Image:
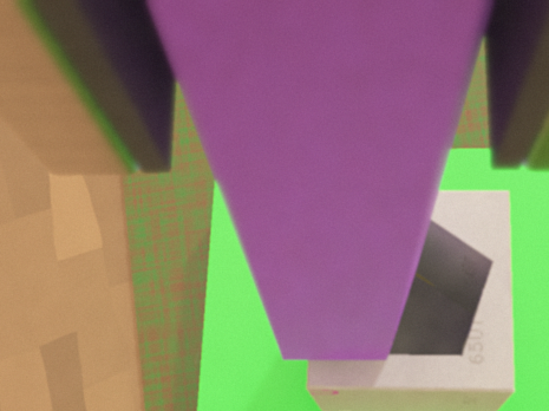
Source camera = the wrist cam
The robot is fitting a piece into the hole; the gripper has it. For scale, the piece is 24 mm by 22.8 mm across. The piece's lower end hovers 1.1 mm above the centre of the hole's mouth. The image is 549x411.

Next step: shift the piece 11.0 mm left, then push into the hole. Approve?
Not yet. That move goes the wrong way. Tilt the piece's top 4° left, pivoting on its lower end. Shift the piece 11.0 mm right. Then push it straight in.

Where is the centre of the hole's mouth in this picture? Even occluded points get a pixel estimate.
(410, 286)

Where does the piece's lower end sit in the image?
(335, 292)

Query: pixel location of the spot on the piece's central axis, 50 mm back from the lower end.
(328, 90)

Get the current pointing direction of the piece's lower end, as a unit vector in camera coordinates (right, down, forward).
[-0.01, 0.23, 0.97]

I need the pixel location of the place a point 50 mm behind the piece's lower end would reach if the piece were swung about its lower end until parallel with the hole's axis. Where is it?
(280, 91)

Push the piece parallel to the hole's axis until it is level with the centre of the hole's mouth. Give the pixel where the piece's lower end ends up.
(335, 294)

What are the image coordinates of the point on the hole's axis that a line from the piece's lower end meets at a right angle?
(410, 284)

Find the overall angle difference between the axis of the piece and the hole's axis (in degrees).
4°
